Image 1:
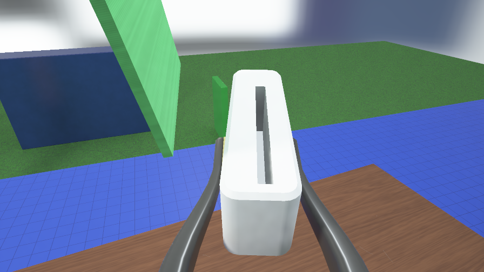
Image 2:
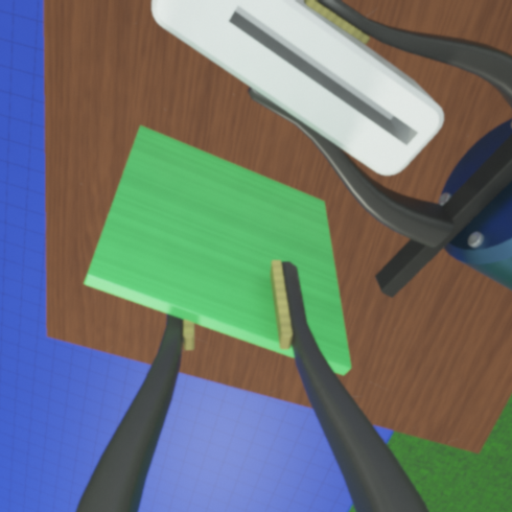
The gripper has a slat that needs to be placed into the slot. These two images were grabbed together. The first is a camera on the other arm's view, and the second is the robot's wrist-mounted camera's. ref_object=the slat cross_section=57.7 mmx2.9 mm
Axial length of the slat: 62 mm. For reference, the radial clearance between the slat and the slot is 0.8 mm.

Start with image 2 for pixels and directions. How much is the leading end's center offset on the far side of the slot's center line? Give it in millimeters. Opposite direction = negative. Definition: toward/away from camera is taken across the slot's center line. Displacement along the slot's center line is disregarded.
+21.7

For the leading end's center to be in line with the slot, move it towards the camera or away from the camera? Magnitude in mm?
21.7 mm towards

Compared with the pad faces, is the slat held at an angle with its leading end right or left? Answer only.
Right

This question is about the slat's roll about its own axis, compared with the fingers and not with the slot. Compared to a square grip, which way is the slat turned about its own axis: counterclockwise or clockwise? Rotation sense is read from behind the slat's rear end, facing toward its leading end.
Clockwise

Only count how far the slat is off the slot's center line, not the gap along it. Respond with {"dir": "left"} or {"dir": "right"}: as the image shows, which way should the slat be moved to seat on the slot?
{"dir": "right"}

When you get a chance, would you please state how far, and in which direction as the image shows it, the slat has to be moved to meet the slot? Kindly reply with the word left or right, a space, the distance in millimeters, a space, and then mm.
right 26.0 mm

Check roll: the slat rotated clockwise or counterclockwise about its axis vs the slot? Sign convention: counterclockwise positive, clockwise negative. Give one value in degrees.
+8

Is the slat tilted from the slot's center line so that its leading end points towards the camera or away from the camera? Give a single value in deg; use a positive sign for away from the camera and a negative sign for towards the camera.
-10
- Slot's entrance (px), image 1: (262, 123)
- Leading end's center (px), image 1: (174, 101)
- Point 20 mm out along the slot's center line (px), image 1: (265, 72)
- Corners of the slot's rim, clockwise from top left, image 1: (255, 86), (265, 86), (273, 184), (257, 183)
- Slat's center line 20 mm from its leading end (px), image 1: (156, 52)
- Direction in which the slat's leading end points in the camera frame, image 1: [0.13, 0.72, 0.68]
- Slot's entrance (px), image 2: (326, 78)
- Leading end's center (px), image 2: (233, 168)
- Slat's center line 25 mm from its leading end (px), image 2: (229, 219)
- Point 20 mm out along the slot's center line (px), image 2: (333, 97)
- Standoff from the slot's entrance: 4.4 mm
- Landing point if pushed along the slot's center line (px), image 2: (234, 162)
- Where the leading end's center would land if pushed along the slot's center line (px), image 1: (175, 111)
